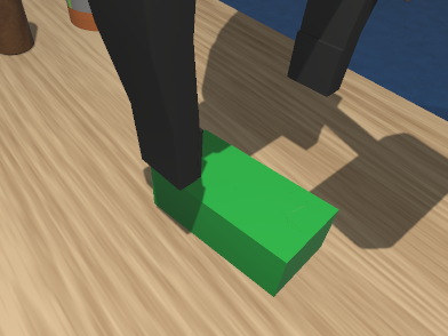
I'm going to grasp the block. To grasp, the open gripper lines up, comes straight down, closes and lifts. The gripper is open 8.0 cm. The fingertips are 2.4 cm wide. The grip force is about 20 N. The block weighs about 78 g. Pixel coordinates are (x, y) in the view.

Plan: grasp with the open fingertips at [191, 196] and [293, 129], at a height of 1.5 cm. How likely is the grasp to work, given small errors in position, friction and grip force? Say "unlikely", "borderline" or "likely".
unlikely
